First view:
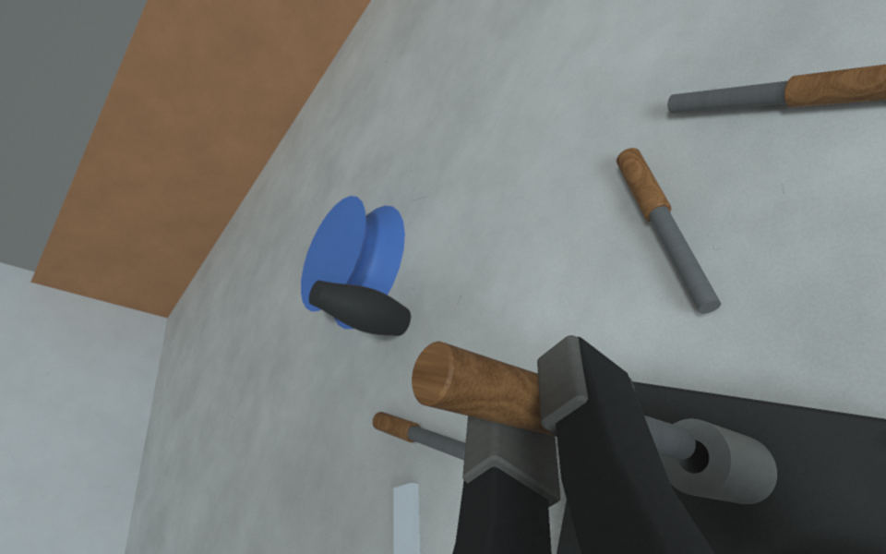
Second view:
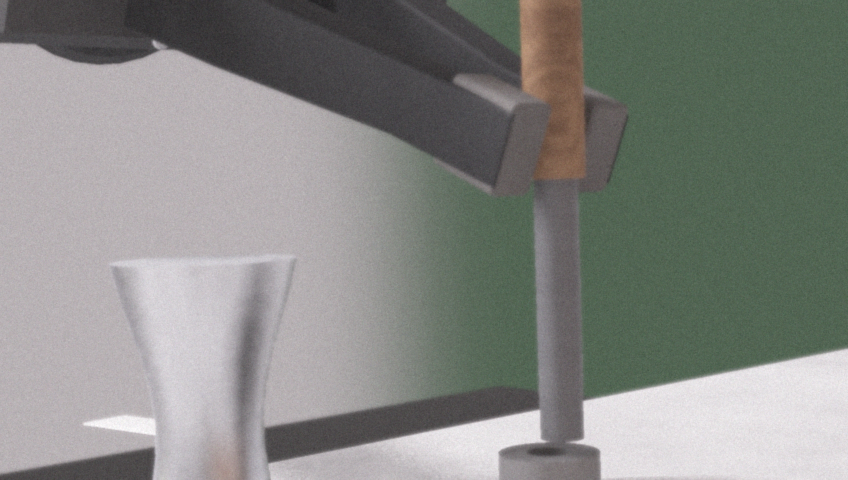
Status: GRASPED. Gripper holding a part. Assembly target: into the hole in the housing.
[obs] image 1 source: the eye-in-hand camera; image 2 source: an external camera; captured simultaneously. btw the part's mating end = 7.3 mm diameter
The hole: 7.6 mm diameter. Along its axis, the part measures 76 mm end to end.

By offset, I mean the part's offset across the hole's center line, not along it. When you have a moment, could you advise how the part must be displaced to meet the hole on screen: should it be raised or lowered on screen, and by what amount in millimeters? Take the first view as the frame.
Lowered, 2.1 mm
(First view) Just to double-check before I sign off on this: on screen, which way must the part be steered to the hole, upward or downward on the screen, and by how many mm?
Downward, 2.1 mm
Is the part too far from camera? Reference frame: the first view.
Yes
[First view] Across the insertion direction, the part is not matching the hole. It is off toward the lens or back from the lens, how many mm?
Back from the lens, 2.1 mm.
